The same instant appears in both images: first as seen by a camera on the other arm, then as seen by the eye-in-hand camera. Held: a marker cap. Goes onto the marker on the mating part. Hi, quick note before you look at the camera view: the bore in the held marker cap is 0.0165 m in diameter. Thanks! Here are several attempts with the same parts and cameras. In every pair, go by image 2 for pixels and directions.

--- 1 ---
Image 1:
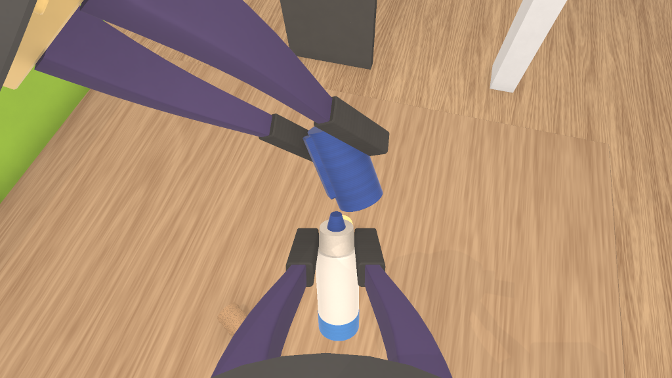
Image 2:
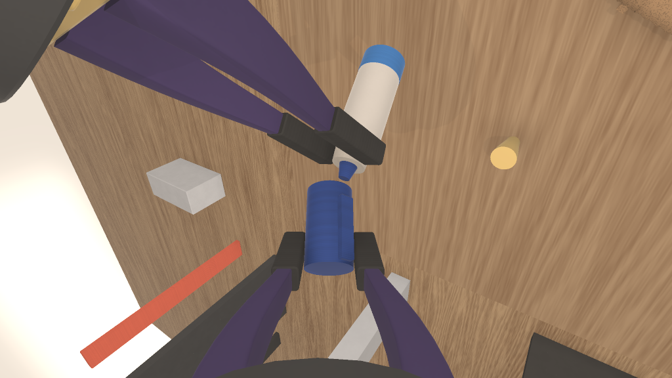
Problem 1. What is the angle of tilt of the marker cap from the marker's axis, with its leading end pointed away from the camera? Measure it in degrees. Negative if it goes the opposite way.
11
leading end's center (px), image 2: [329, 191]
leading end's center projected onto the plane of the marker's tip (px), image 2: [332, 184]

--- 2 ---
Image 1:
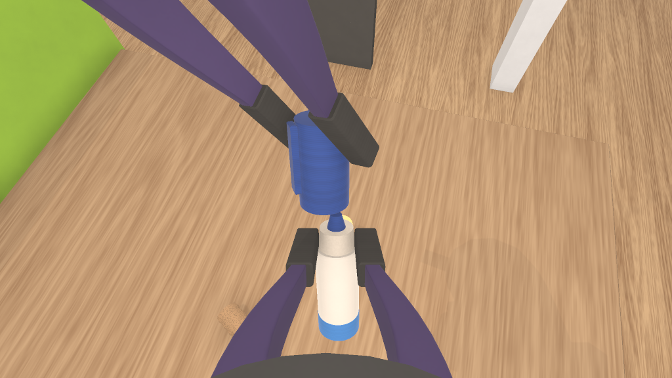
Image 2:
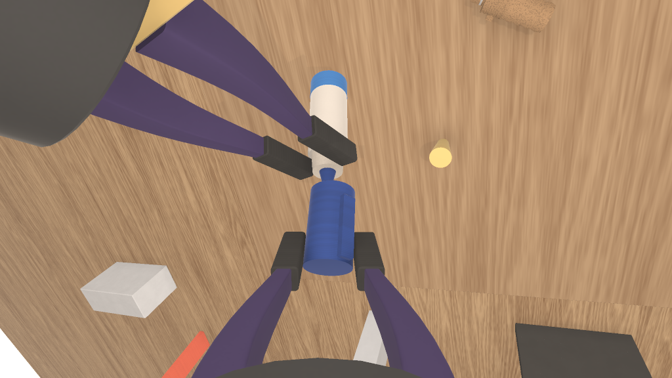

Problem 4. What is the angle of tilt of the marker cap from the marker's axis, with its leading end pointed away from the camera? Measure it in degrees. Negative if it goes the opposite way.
3
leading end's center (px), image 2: [332, 192]
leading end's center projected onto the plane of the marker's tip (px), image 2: [333, 178]

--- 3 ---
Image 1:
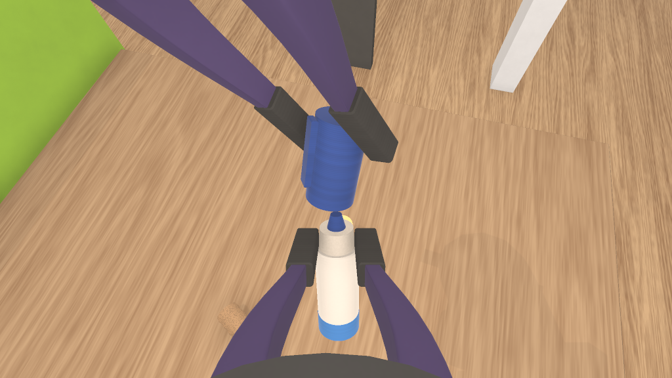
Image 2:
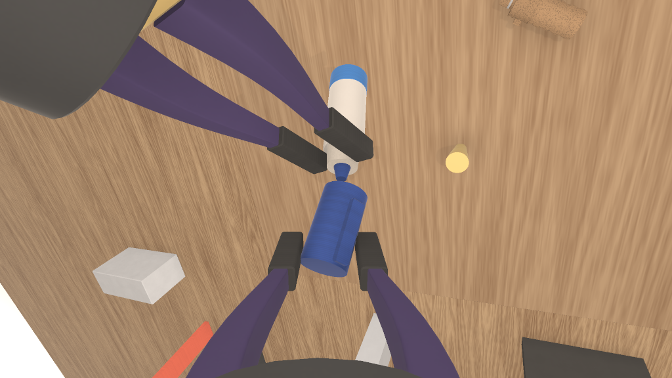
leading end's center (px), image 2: [345, 192]
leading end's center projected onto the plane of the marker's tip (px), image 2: [346, 178]
